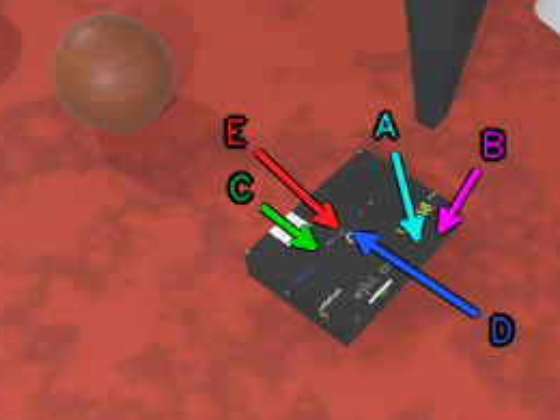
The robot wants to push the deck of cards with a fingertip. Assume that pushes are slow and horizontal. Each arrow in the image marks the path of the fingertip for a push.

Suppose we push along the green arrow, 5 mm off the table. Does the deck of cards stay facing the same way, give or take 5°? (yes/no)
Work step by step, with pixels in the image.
The push goes from [263, 207] to [312, 246].
In the image, it goes mostly right.
The center of mass is at [355, 240].
The push's line passes below the center of mass.
Pushing right, below the center of mass, turns it counterclockwise.
Answer: no
